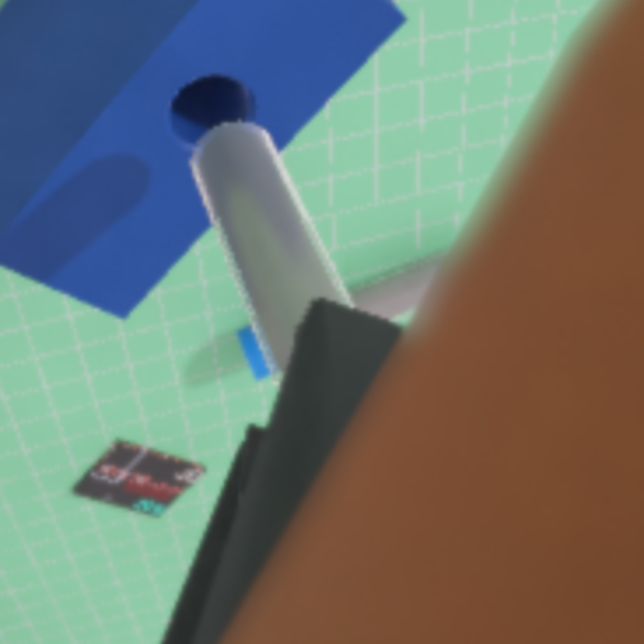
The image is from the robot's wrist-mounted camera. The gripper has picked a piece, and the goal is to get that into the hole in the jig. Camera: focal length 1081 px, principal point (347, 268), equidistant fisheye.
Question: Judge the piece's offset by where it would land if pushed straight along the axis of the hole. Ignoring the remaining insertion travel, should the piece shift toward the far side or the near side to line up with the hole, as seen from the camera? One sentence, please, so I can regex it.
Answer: It should shift toward the far side.
